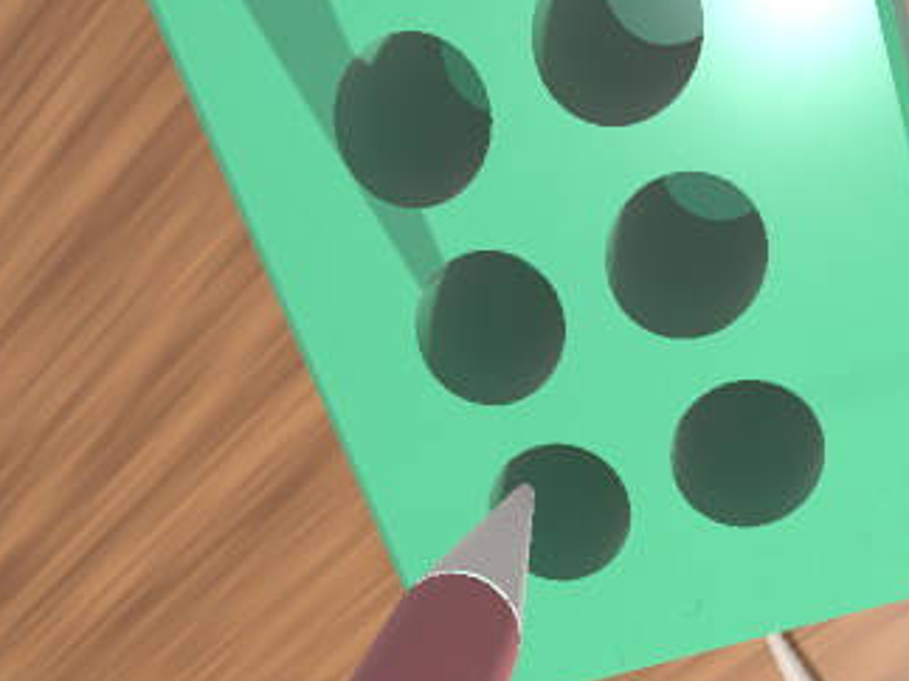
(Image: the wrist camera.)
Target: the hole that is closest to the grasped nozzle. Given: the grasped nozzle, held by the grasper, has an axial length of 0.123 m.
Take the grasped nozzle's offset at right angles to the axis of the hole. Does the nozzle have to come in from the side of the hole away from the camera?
No
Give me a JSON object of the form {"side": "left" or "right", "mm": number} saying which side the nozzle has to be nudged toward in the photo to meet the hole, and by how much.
{"side": "right", "mm": 4}
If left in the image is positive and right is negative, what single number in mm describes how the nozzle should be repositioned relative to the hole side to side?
-4 mm
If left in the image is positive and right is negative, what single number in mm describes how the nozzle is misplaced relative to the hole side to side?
+4 mm
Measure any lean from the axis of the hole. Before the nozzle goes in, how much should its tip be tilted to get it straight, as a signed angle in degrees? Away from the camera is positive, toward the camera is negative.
-10°
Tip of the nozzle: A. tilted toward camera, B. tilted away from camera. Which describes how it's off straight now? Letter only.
B
